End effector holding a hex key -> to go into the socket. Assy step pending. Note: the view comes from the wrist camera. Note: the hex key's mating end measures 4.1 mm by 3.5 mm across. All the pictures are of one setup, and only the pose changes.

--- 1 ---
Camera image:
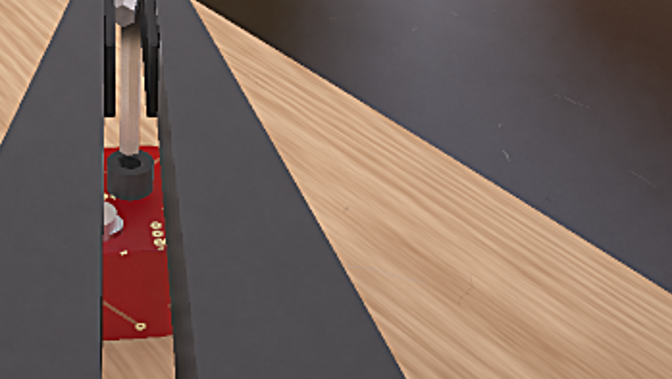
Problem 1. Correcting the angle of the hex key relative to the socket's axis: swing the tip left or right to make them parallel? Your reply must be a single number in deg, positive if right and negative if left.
0.1
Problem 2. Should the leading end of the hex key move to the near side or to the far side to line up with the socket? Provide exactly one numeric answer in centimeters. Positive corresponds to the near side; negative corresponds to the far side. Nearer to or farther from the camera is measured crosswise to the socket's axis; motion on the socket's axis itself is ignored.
0.2
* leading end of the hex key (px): (129, 150)
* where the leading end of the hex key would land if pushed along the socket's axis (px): (129, 157)

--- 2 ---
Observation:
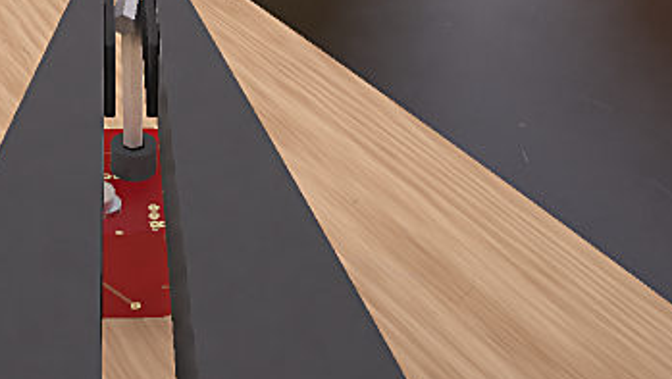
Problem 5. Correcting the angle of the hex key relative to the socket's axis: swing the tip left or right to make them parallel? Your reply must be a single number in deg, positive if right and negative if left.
-1.3
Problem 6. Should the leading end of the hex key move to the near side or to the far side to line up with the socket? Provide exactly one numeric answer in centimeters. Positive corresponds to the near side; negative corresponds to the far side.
0.0
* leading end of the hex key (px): (133, 142)
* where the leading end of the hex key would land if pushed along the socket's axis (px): (133, 144)

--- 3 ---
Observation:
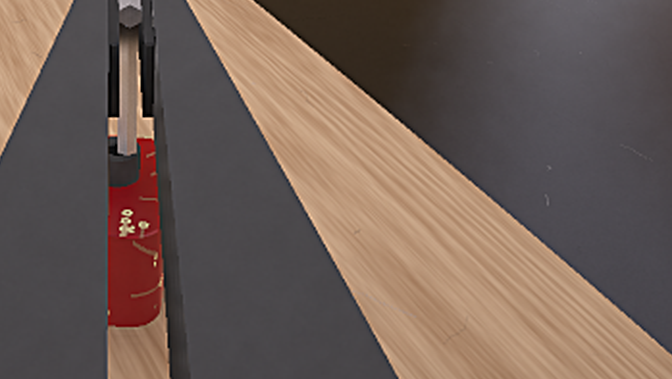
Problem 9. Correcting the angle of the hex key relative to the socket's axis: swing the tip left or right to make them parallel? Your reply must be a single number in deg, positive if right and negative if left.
-0.4
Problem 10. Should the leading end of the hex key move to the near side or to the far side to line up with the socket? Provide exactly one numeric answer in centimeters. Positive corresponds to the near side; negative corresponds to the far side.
-0.1
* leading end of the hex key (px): (126, 150)
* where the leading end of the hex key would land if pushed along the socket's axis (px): (126, 151)

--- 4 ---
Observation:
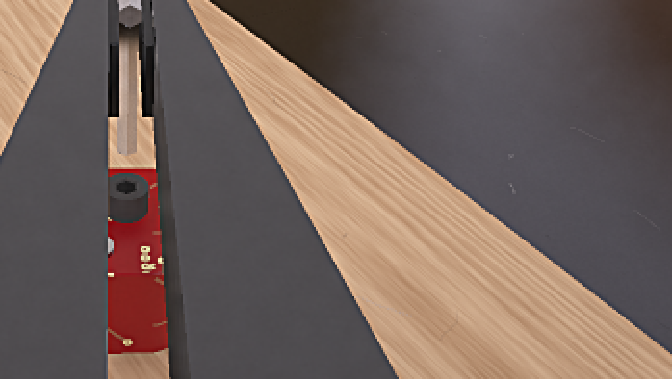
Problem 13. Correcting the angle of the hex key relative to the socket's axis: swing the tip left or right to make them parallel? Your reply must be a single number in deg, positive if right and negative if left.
0.0
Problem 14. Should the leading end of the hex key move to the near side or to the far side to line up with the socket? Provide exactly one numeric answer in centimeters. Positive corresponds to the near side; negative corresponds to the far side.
-0.2
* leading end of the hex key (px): (126, 150)
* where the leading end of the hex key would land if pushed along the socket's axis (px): (126, 193)

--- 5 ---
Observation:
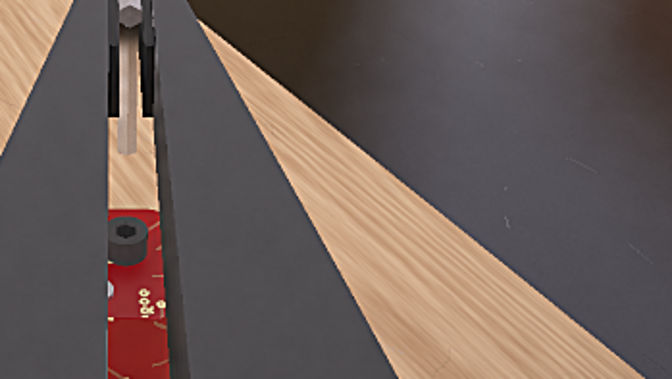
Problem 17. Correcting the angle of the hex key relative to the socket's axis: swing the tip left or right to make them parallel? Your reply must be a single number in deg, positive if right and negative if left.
0.0
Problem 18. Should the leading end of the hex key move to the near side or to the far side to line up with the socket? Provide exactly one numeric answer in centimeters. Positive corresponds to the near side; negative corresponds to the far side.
0.0
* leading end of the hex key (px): (126, 150)
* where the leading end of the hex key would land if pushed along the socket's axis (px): (125, 230)

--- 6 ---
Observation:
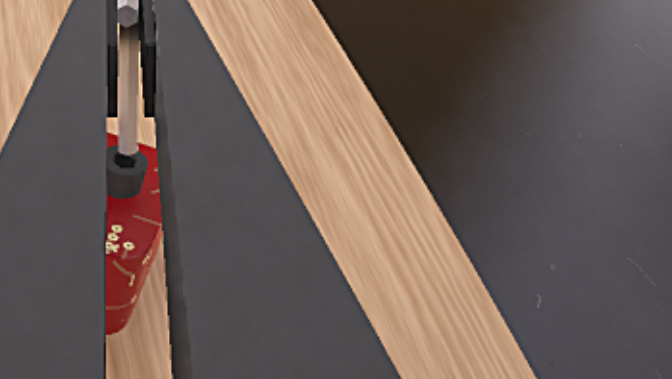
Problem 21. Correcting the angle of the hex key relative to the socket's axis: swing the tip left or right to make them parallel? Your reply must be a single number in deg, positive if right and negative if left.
-10.7
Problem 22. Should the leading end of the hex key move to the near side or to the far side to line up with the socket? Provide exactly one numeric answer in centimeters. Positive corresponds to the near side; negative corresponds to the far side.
0.1
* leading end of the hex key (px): (127, 150)
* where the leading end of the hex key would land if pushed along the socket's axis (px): (126, 155)

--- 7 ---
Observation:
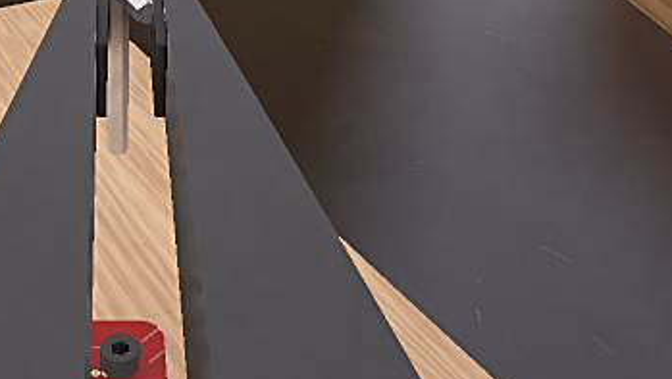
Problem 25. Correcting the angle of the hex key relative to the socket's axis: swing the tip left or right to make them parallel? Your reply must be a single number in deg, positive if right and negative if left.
-0.2
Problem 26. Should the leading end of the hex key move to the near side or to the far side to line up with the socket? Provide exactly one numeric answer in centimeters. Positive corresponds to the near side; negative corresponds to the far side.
0.3
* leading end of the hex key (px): (117, 150)
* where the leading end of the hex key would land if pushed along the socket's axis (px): (116, 337)

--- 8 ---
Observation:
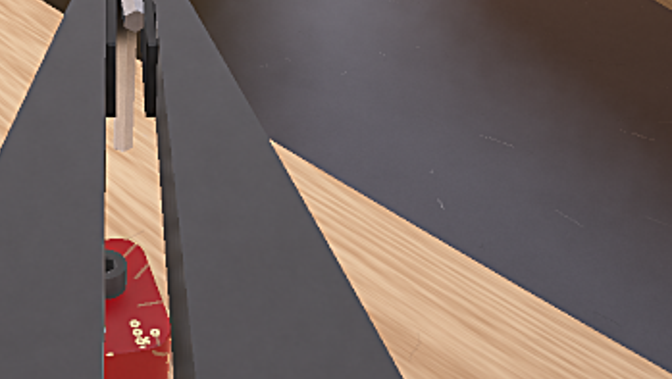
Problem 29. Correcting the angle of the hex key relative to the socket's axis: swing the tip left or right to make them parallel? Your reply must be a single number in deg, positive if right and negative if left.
0.9
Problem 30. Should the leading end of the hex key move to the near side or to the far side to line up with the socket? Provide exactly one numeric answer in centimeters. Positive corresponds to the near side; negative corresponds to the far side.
0.5
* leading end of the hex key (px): (122, 146)
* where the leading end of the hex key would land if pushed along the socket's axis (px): (121, 246)
